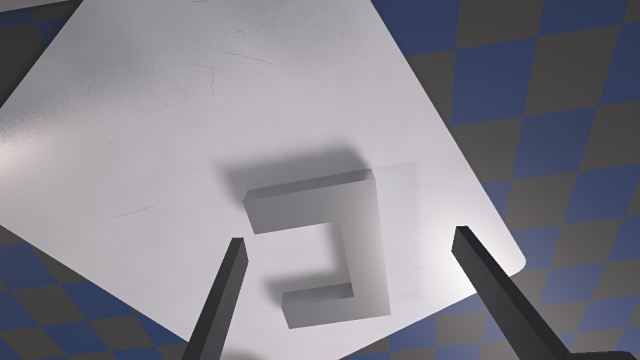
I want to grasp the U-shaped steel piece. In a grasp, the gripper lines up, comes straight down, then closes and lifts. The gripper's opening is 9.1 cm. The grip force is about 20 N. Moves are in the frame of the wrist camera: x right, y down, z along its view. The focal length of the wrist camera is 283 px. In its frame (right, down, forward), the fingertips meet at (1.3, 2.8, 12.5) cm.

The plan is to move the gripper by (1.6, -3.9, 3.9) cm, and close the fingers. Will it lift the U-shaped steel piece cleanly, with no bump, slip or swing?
No

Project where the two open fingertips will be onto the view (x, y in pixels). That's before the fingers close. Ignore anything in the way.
(292, 165) and (448, 156)

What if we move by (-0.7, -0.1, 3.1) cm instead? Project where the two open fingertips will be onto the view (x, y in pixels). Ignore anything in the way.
(249, 232) and (413, 223)

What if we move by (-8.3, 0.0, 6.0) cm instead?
(143, 226) and (282, 218)

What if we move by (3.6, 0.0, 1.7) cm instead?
(327, 239) and (508, 230)

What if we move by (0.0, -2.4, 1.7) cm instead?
(255, 192) and (436, 182)
